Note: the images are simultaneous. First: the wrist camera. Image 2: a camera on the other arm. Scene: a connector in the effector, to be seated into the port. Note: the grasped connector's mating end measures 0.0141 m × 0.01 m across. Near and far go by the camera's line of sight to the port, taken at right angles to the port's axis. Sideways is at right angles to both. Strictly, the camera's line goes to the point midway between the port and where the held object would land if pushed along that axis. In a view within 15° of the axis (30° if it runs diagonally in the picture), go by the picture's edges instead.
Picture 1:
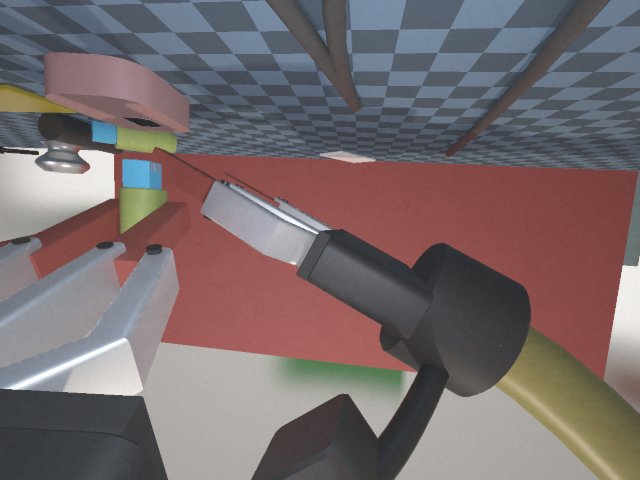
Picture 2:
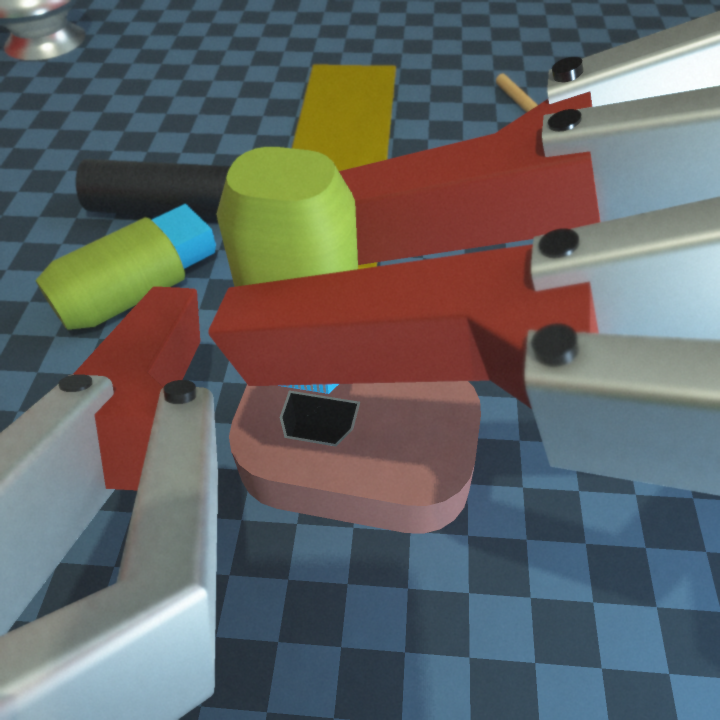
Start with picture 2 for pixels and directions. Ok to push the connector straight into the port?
Yes. It's lined up and straight, so push it straight in.
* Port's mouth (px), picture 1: (144, 122)
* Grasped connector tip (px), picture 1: (144, 161)
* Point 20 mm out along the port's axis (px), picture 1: (144, 169)
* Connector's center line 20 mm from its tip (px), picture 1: (144, 207)
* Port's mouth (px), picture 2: (317, 418)
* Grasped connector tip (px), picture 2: (310, 369)
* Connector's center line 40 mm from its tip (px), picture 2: (285, 199)
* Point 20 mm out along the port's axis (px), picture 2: (308, 359)
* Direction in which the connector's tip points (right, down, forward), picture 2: [0.02, 0.62, 0.78]
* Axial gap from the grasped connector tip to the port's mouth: 16.6 mm
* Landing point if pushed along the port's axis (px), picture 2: (317, 418)
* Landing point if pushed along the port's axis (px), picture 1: (143, 122)
